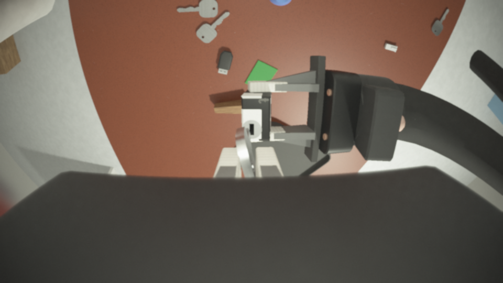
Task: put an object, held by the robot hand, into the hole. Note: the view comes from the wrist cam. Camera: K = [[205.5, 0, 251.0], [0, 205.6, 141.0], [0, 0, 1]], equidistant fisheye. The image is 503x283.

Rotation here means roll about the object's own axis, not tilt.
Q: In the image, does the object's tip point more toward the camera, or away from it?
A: Away
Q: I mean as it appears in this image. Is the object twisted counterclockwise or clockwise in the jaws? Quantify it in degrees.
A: Counterclockwise, 14°
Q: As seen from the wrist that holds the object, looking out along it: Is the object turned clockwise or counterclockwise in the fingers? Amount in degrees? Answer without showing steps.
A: Counterclockwise, 14°
